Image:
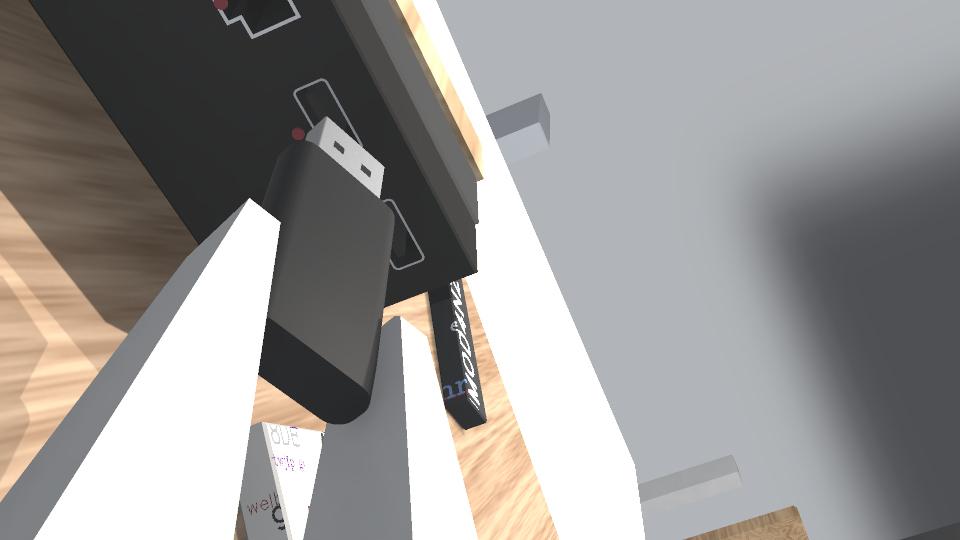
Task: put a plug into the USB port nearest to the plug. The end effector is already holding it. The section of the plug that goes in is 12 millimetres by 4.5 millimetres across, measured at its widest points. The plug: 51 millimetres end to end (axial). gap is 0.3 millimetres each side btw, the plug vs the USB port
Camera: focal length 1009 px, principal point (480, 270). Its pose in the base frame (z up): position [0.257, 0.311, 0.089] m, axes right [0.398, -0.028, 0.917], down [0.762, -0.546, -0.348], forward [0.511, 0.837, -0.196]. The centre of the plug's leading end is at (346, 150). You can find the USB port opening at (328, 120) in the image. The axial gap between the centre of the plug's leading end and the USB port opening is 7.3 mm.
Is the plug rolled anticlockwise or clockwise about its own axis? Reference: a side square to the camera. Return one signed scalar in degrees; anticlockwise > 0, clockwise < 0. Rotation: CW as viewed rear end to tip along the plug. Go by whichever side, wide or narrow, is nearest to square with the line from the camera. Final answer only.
-31
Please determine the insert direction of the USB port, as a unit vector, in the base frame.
[0.00, 1.00, 0.00]
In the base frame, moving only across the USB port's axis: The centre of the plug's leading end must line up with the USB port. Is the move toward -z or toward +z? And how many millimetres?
-z, 2.3 mm
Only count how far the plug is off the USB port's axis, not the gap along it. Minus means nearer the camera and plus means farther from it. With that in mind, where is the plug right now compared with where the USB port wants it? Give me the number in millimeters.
+0.7 mm
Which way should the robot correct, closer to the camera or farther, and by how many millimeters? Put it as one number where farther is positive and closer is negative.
-0.7 mm
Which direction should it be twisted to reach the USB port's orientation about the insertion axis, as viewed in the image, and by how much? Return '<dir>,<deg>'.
clockwise,20
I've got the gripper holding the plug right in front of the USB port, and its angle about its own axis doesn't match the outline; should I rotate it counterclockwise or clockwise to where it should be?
Rotate it 20° clockwise.
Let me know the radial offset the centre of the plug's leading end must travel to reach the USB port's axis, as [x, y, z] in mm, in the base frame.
[-2.8, 0.0, -2.3]
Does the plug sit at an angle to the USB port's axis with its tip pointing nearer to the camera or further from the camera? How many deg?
Nearer, 2°
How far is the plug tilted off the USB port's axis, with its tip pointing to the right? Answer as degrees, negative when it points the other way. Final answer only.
1
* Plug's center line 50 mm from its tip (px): (298, 362)
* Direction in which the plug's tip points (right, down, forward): [0.00, -0.57, 0.82]
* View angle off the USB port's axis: 26°
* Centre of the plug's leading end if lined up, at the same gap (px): (323, 141)
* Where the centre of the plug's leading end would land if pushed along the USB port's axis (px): (350, 129)
